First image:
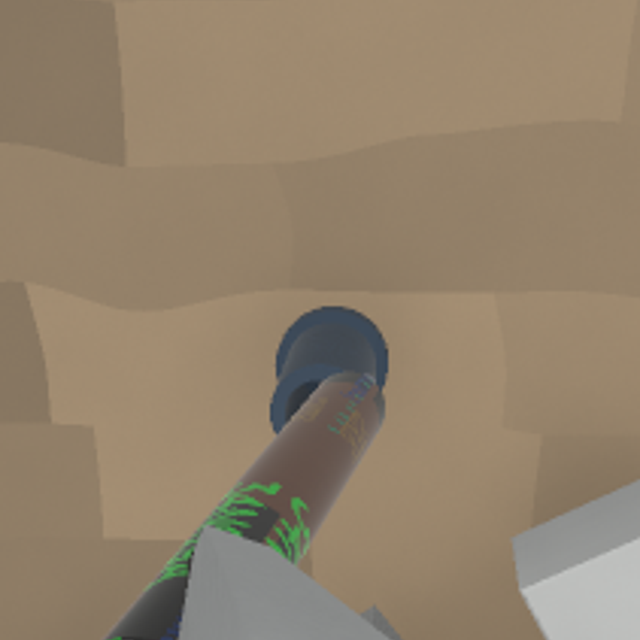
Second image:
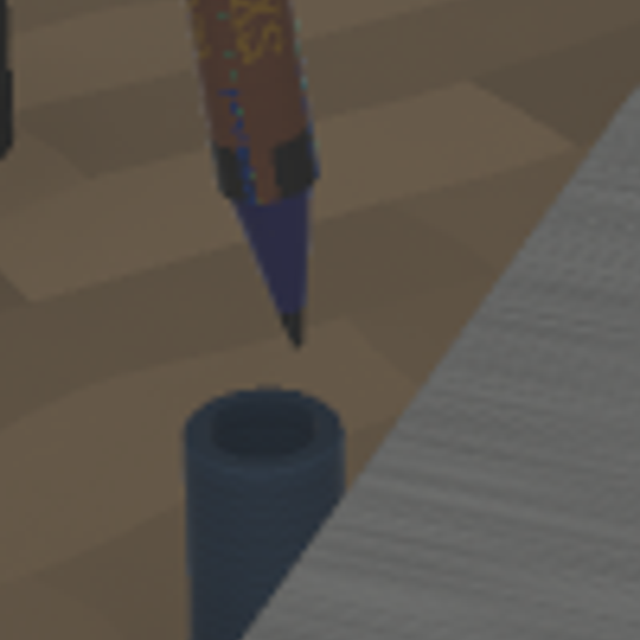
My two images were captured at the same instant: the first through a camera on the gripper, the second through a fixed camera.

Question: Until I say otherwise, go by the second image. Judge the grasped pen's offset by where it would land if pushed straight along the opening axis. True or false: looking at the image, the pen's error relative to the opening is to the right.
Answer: True

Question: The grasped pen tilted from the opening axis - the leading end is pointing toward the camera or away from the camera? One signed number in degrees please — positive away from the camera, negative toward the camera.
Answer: 1

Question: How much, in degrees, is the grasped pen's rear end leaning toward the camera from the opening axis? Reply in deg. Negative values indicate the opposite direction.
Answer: 1

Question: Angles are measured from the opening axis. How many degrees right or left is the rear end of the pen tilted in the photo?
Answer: 7° left.

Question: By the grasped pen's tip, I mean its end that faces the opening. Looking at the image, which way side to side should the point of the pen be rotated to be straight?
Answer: Left

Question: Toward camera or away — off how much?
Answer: 9.9 mm away from the camera.
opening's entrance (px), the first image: (319, 414)
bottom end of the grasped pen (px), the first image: (371, 377)
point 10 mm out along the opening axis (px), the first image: (314, 434)
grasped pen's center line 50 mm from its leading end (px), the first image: (302, 472)
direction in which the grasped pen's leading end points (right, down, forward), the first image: [0.30, -0.36, 0.88]
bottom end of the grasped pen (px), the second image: (297, 346)
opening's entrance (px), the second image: (263, 427)
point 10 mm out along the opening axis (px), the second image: (261, 337)
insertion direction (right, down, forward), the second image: [0.00, 0.95, 0.33]
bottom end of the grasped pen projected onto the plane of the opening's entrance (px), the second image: (298, 374)
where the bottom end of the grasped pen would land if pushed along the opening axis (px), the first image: (371, 371)

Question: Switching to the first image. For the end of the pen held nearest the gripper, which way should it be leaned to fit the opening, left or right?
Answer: right

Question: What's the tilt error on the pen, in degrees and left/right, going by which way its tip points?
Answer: 7° right
